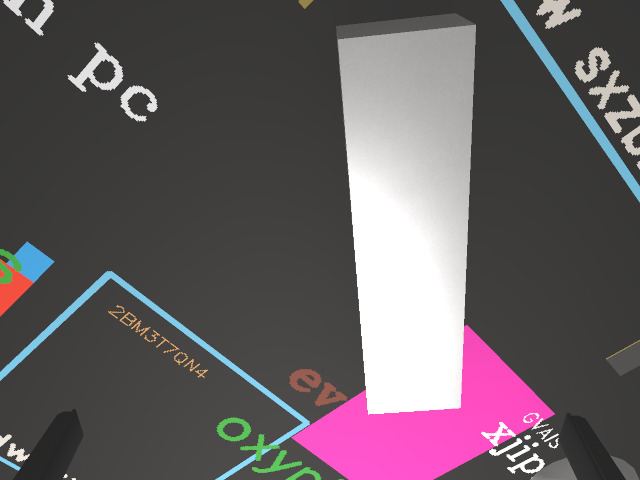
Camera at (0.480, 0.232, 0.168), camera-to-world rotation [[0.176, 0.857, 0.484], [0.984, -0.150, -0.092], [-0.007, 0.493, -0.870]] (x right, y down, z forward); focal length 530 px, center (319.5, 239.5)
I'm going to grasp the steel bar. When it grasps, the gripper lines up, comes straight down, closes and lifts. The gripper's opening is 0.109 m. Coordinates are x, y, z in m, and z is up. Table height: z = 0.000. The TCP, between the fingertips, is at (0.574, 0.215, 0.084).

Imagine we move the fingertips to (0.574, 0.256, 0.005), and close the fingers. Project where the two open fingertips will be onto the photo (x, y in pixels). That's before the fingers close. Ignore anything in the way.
(282, 230) and (595, 232)

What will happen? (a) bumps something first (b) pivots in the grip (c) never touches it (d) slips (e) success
e

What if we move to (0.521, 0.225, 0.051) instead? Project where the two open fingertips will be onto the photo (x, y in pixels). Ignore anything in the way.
(89, 145) and (561, 147)

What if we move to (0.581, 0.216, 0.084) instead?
(95, 442) and (565, 445)

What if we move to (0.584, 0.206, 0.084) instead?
(60, 457) and (519, 461)

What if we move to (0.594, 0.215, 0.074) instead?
(126, 443) and (543, 446)

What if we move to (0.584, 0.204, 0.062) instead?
(88, 390) and (486, 394)

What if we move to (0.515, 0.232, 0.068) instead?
(76, 142) and (633, 146)

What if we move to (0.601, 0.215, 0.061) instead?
(149, 423) and (526, 426)

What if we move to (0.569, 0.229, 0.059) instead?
(160, 328) and (578, 331)
